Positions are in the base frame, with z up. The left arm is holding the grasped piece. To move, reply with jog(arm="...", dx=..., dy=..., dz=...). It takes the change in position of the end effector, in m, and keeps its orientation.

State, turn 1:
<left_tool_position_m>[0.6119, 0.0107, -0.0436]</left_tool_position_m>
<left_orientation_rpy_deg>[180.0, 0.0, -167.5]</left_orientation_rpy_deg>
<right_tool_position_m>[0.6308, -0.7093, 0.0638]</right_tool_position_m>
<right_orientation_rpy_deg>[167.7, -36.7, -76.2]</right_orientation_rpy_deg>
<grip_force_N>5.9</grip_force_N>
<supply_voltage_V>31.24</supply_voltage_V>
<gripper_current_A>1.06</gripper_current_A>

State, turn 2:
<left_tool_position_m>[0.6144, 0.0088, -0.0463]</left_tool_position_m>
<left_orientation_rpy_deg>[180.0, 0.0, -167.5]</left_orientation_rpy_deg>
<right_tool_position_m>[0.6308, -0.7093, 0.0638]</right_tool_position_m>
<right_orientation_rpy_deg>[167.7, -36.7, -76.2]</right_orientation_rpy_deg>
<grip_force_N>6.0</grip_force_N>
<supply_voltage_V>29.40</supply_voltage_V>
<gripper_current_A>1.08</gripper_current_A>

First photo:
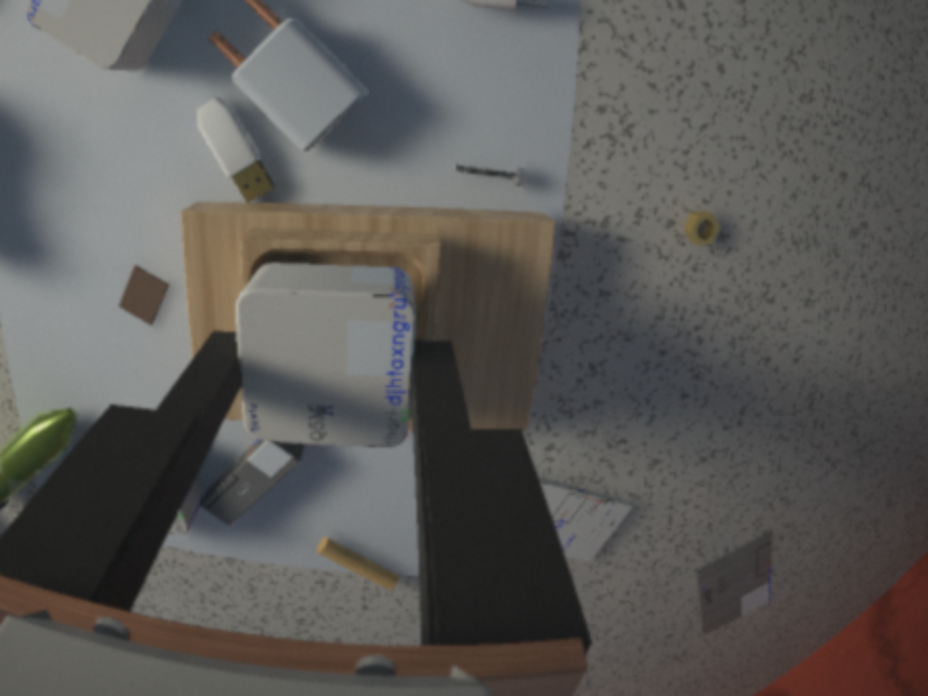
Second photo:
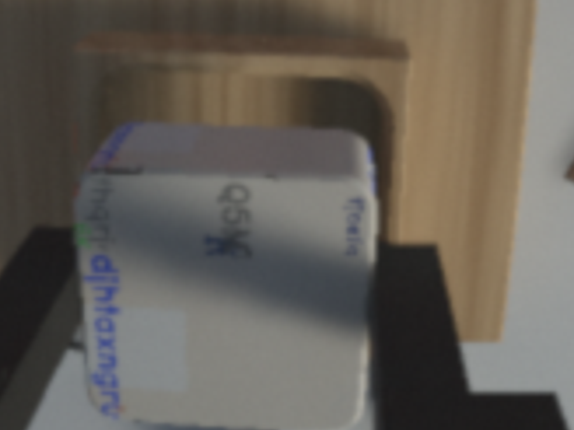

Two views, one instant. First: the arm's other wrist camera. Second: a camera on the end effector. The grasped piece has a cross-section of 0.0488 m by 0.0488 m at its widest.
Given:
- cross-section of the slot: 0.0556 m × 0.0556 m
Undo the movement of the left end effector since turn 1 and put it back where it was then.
jog(arm="left", dx=-0.0025, dy=0.0019, dz=0.0027)

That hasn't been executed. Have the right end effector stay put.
jog(arm="right", dx=0.0000, dy=0.0000, dz=0.0000)

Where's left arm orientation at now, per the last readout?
[180.0, 0.0, -167.5]
